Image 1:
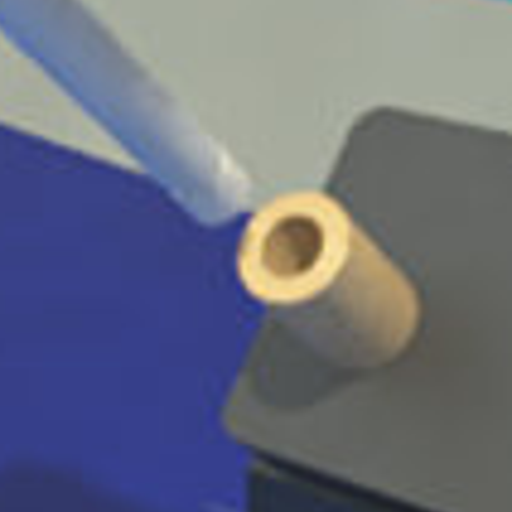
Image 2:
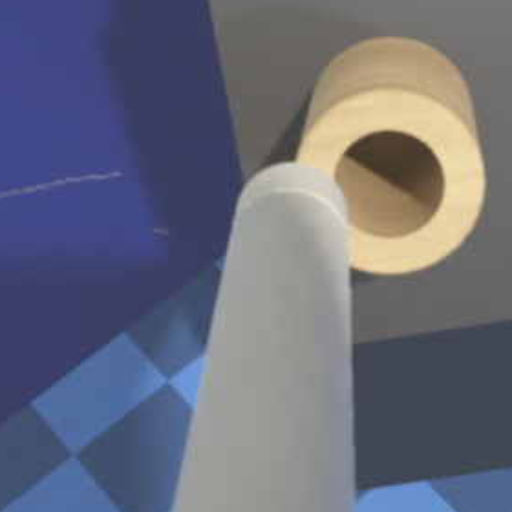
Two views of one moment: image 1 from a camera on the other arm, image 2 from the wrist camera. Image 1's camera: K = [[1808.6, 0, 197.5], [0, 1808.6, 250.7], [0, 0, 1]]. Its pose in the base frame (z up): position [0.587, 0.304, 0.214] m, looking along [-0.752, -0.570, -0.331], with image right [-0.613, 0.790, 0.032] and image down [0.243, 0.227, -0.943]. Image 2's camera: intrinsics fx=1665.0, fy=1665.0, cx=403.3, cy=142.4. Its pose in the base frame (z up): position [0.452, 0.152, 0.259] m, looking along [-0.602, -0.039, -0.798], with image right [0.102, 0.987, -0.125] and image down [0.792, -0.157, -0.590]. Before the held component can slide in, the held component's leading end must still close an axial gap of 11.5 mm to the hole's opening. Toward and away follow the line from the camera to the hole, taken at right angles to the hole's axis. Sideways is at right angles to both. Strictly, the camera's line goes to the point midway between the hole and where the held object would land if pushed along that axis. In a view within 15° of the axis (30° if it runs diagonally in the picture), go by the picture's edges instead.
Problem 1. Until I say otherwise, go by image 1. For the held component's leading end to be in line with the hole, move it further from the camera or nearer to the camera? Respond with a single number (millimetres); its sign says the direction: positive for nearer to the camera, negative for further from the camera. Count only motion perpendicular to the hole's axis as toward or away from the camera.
9.3
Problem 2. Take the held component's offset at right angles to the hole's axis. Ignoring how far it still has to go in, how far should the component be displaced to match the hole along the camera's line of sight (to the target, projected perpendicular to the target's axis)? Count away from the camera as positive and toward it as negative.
-9.3 mm
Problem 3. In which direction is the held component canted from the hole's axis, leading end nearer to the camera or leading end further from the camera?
further
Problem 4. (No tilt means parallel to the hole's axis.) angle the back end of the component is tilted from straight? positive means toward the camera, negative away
+2°
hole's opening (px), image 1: (291, 246)
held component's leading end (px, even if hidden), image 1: (220, 196)
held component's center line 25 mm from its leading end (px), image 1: (154, 128)
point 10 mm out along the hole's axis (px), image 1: (266, 221)
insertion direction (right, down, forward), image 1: [0.45, 0.41, 0.79]
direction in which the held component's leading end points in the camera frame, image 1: [0.42, 0.40, 0.81]
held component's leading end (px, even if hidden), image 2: (292, 214)
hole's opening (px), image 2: (388, 184)
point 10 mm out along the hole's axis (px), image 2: (388, 210)
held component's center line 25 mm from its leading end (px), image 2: (284, 295)
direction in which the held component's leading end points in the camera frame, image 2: [-0.04, -0.24, 0.97]
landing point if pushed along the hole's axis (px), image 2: (299, 183)
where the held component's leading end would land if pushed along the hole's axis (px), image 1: (250, 225)
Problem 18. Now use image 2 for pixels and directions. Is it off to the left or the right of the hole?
left
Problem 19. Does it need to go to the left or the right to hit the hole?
right
